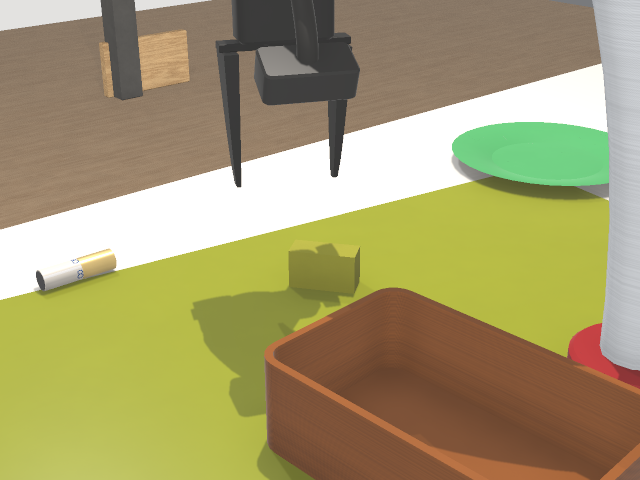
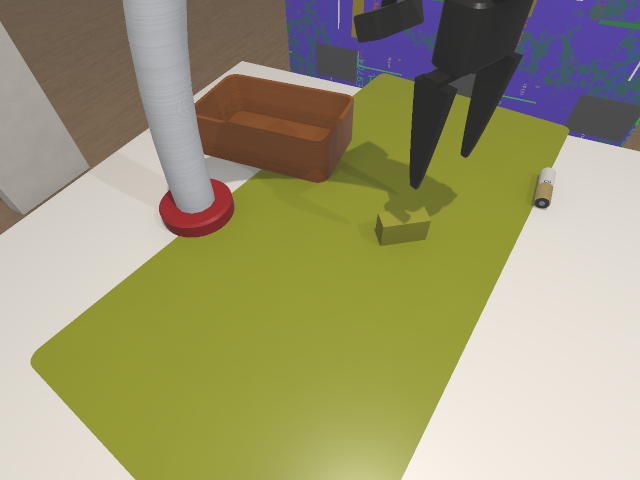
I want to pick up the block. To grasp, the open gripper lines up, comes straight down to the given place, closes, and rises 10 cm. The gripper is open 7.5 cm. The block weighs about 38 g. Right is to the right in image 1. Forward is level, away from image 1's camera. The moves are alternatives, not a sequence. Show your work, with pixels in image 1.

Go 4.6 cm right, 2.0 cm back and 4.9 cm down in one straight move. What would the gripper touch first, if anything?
Path of the gripper's tip: (286, 181) to (344, 247)
Height above the table: 9.1 cm to 4.1 cm
Nothing is in the way.
Answer: Nothing

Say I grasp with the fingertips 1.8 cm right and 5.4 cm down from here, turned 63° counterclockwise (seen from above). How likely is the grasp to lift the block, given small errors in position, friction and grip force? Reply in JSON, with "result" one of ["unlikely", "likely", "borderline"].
Open fingertips: (300, 262) and (318, 224)
Their height above the table: 3.7 cm
Way in: clear.
Between the pads: nothing. They close 0.4 cm short of it.
Answer: {"result": "unlikely"}

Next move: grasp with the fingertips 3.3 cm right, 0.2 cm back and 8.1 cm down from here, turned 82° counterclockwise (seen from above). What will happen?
Open fingertips: (321, 253) and (335, 294)
Their height above the table: 1.0 cm
Way in: clear.
The fingers overlap it by 2.3 cm from their tips.
Width at the pads: 2.9 cm
Once gripped, the pads press on it head-on.
Weight: about 38 g
Center of mass: (324, 266), 0.3 cm horizontally from the middle of where it's gripped
The pads can hold that.
Answer: It's held firmly, and lifts cleanly.

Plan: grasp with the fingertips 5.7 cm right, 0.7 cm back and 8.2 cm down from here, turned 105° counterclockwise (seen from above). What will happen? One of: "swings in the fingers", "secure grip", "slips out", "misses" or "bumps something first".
Open fingertips: (332, 259) and (382, 294)
Their height above the table: 0.9 cm
Way in: clear.
The fingers overlap it by 2.4 cm from their tips.
They meet a corner or a slope.
That's too steep for friction to hold.
Answer: slips out
